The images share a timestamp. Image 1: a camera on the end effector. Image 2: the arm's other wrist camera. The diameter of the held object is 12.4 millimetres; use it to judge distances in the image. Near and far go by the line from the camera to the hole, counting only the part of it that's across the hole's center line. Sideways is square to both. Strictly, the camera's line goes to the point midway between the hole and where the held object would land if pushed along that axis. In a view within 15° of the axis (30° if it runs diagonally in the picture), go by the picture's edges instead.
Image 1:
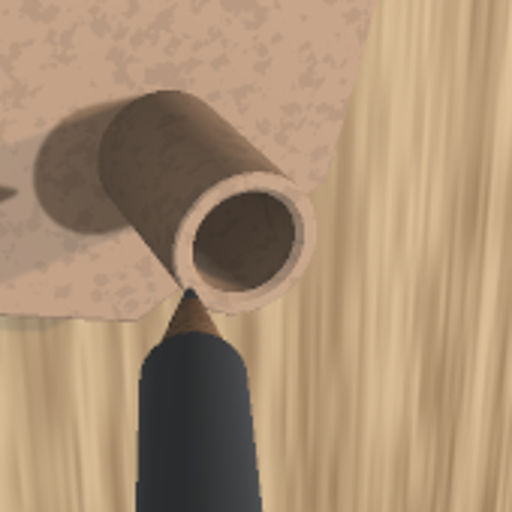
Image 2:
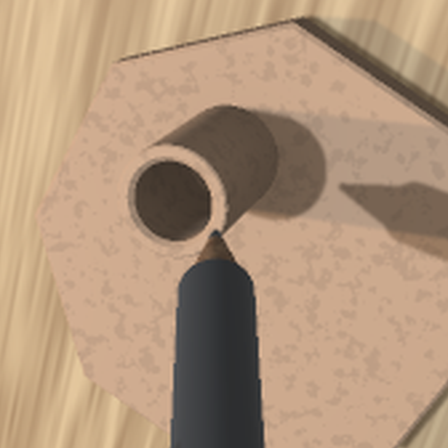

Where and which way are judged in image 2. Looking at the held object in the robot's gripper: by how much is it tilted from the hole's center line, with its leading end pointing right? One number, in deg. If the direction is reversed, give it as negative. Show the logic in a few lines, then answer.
Leading end at (215, 232)
50 mm back along its center line: (217, 384)
If it were straight, that would be at (104, 337)
The difference has a component of 105.6 px right
At about 6.72 px/mm, that's 105.6 / 6.72 = 15.7 mm
Its tail end leans asin(15.7 / 50) = 18° that way, so its leading end points left
Final answer: -18
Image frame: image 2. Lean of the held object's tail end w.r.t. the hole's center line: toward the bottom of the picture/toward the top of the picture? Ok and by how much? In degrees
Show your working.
Leading end at (215, 232)
50 mm back along its center line: (217, 384)
If it were straight, that would be at (104, 337)
The difference has a component of 40.7 px toward the bottom of the picture
At about 6.45 px/mm, that's 40.7 / 6.45 = 6.3 mm
Its tail end leans asin(6.3 / 50) = 7° that way, so its leading end points toward the top of the picture
Final answer: 7 deg down
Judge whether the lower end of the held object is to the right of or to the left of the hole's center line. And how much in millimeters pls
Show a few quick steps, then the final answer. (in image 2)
Leading end at (215, 232), hole at (171, 203)
Gap along the axis ≈ 7.5 mm
Pushed straight in, it lands at (228, 219)
Its miss has a component of 57.9 px right
Scale that way ≈ 5.25 px/mm
Offset = 57.9 / 5.25 = 11.0 mm
Final answer: 11.0 mm right
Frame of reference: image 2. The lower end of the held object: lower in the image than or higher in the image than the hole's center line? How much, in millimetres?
2.0 mm lower
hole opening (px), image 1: (247, 245)
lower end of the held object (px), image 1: (189, 291)
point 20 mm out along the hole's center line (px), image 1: (309, 313)
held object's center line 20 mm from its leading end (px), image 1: (192, 367)
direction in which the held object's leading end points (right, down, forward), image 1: [0.01, -0.41, 0.91]
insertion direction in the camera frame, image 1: [-0.33, -0.41, 0.85]
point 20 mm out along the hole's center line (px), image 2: (130, 236)
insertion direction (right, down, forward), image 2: [0.32, -0.42, 0.85]
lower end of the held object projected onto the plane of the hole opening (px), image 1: (169, 266)
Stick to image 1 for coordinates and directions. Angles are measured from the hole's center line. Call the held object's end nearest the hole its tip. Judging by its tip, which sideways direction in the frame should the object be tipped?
Left
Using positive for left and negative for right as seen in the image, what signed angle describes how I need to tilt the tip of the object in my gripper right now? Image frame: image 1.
15°
